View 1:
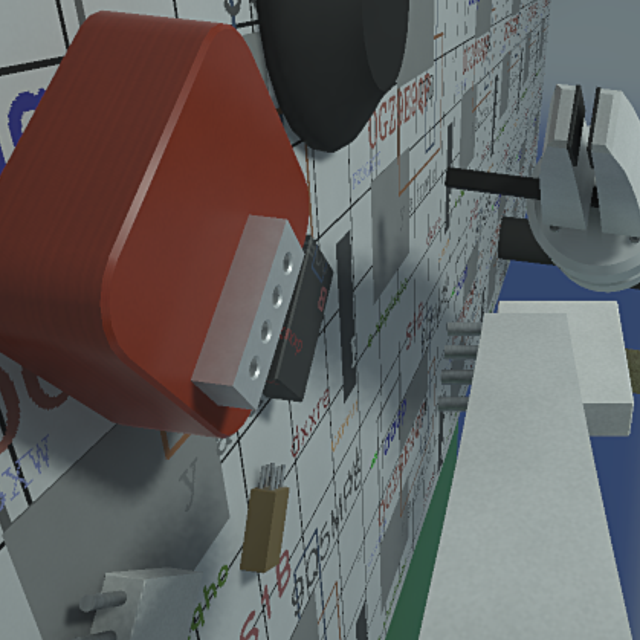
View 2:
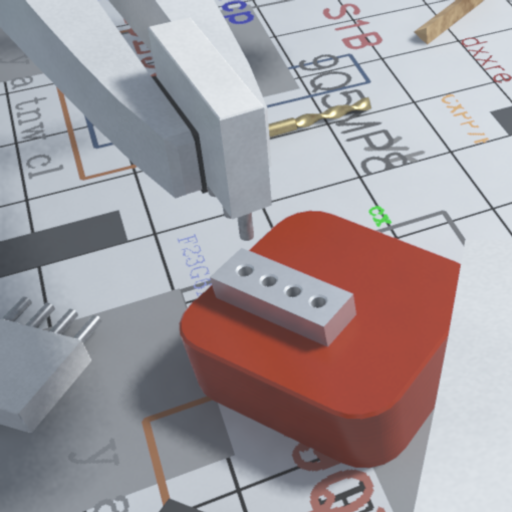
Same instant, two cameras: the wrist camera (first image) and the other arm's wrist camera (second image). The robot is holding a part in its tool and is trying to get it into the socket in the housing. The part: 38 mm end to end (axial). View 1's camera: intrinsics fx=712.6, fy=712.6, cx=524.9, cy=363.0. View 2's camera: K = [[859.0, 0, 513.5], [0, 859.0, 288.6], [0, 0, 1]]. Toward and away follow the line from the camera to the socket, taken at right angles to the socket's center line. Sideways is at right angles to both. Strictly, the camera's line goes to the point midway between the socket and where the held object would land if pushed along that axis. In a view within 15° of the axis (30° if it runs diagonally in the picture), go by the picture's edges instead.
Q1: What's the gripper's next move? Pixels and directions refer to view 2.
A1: Swing the part's tail end 5° to the left and 6° further from the camera, pivoting on its leading end. Twist it 25° anticlockwise, as seen from its tail end. Move the part 8.5 mm to the right and 4.6 mm further from the camera. Then push it straight in.
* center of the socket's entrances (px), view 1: [272, 313]
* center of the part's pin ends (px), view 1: [443, 364]
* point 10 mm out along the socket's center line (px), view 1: [320, 319]
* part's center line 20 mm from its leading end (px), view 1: [538, 364]
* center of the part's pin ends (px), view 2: [222, 202]
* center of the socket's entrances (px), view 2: [280, 285]
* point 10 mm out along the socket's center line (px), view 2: [274, 258]
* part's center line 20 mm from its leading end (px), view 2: [213, 135]
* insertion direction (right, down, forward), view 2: [-0.03, 0.69, 0.72]
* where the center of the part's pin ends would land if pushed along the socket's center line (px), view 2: [251, 305]
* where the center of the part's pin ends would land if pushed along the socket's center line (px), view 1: [283, 343]
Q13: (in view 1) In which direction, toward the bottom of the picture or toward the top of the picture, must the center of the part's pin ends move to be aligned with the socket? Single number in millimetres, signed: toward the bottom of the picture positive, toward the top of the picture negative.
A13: -5.9
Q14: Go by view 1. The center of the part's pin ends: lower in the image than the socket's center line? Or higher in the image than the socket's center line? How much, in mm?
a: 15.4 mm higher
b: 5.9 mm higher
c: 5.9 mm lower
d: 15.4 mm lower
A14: c
